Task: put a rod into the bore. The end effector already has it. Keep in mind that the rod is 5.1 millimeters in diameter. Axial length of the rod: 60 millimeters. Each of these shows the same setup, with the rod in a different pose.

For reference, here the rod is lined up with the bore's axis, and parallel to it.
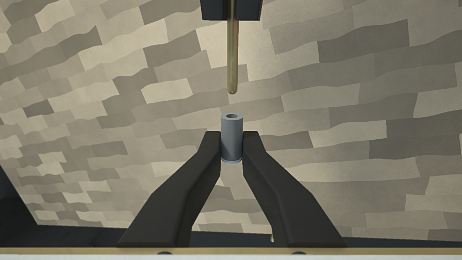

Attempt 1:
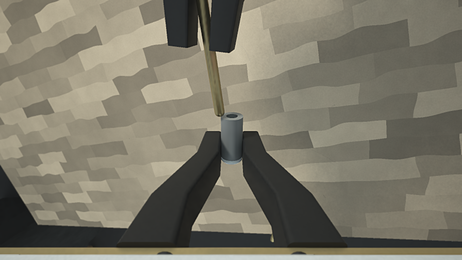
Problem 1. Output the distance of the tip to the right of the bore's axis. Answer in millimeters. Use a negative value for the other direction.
-6
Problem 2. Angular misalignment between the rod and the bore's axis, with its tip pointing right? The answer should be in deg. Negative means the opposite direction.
8
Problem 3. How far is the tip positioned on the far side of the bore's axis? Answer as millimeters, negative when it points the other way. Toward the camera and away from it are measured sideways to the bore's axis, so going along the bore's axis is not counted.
-2

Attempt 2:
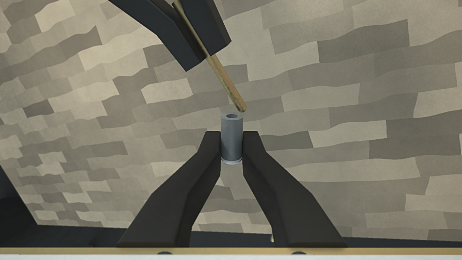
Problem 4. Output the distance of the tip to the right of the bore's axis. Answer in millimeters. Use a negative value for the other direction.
6
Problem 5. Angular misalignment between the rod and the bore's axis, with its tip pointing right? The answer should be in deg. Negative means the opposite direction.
32
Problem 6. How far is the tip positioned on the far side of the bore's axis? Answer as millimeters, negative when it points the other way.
4

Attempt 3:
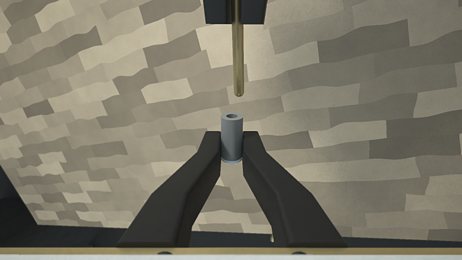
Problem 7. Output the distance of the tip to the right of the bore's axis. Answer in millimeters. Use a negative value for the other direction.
3
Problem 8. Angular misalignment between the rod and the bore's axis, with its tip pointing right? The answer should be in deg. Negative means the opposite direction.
2
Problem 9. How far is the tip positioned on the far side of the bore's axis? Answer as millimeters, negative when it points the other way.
1

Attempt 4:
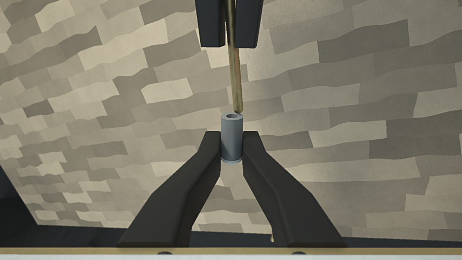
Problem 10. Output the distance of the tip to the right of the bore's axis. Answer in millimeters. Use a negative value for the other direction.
3
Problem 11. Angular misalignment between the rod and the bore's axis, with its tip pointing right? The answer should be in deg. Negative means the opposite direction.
6
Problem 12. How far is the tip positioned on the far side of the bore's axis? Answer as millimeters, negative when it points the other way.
2

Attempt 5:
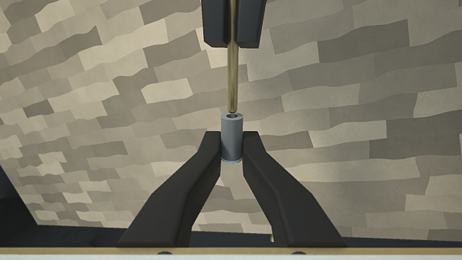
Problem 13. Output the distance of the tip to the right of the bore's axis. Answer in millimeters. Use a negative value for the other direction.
0
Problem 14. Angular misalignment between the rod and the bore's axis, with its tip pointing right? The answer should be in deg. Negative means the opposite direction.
0
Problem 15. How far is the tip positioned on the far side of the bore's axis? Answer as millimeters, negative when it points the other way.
0

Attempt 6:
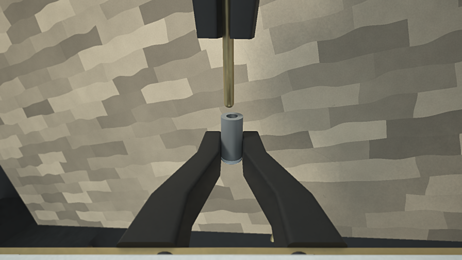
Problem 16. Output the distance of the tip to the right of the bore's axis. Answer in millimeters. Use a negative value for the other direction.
-2
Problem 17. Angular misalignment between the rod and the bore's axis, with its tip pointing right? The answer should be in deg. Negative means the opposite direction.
1
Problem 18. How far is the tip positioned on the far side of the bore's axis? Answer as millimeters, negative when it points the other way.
0

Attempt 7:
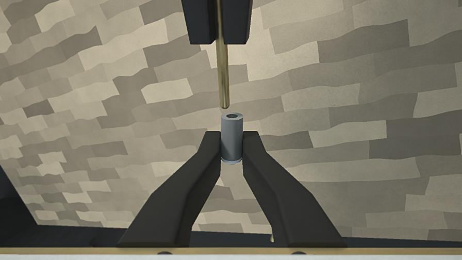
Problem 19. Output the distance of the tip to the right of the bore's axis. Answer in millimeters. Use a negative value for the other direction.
-4
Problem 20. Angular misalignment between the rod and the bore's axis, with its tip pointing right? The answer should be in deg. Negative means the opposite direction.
2
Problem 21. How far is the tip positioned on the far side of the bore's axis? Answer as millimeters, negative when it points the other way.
0
